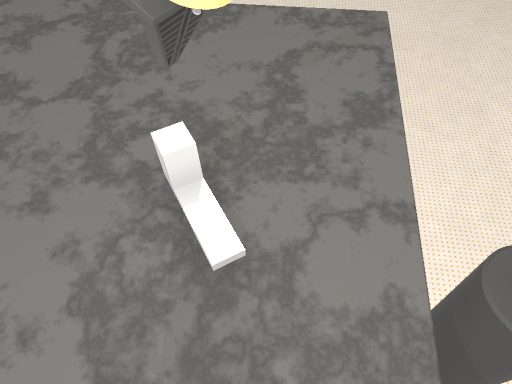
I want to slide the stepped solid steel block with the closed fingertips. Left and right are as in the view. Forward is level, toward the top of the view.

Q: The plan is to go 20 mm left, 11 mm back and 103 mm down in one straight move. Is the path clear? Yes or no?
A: No
